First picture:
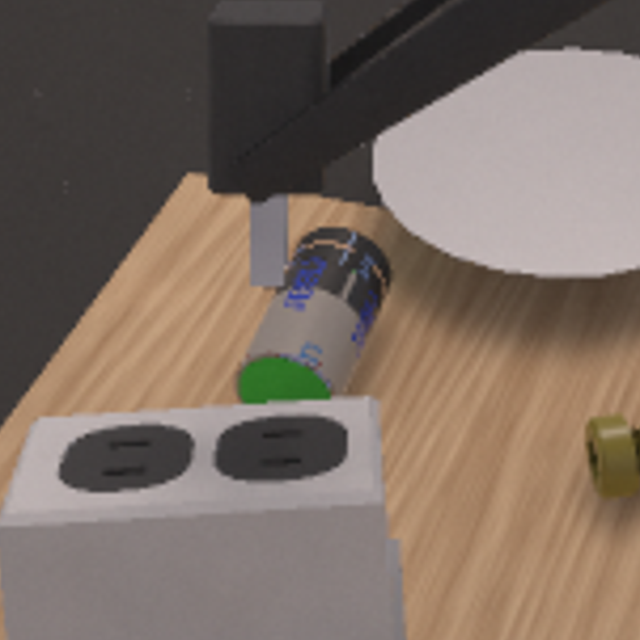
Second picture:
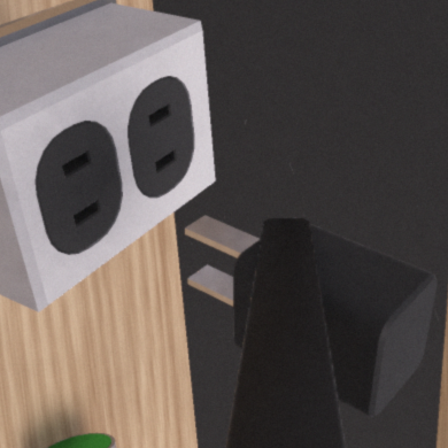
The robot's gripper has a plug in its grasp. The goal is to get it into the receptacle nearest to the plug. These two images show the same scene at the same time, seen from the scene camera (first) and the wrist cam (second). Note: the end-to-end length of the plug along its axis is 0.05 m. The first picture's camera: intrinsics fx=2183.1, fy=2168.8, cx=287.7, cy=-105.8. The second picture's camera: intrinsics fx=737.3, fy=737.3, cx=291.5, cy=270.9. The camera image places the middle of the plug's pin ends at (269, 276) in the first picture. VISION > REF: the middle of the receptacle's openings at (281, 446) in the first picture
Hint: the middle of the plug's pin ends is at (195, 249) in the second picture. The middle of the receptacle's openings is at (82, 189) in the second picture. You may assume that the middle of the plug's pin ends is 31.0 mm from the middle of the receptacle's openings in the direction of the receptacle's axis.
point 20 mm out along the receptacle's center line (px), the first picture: (272, 343)
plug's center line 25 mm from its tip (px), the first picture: (269, 144)
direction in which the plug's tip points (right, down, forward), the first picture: [0.00, 0.99, 0.12]
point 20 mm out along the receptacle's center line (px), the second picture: (151, 213)
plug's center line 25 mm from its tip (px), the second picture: (292, 294)
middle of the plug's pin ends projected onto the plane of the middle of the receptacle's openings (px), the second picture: (86, 210)
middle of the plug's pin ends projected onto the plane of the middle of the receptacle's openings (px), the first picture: (282, 435)

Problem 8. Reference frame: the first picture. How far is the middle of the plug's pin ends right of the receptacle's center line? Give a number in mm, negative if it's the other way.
0

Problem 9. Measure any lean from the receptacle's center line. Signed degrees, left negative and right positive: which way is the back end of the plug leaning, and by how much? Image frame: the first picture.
+4°

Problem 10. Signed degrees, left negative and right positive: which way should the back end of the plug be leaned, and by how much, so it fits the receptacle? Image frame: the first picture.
-4°

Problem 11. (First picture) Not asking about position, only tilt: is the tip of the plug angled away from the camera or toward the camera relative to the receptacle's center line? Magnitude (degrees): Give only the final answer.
2 deg toward

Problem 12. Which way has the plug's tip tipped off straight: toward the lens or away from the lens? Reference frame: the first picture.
Toward the lens, by 2°.

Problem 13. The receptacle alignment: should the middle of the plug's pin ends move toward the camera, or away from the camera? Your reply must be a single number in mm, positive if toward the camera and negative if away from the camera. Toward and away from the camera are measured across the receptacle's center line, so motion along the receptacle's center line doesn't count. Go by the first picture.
+5

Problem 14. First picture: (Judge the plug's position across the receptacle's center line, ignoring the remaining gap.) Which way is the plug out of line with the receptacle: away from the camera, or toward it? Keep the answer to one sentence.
It is out of line away from the camera.
